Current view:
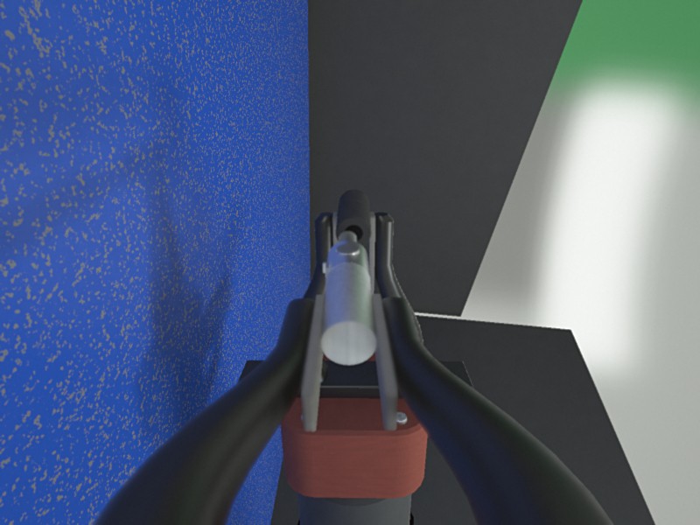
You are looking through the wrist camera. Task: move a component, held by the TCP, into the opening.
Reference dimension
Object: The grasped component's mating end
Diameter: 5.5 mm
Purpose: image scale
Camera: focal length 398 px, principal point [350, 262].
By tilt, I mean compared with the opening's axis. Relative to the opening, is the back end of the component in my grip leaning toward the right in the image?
Yes
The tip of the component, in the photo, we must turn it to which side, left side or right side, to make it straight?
right
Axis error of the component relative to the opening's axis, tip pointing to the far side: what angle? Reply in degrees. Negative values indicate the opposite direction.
1
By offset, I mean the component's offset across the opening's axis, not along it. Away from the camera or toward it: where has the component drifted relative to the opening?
Away from it
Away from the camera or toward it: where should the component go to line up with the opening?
Toward it
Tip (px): [347, 239]
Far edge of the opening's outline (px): [353, 241]
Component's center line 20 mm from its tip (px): [348, 272]
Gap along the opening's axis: 3 mm
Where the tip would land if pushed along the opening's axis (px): [347, 235]
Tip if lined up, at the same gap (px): [353, 237]
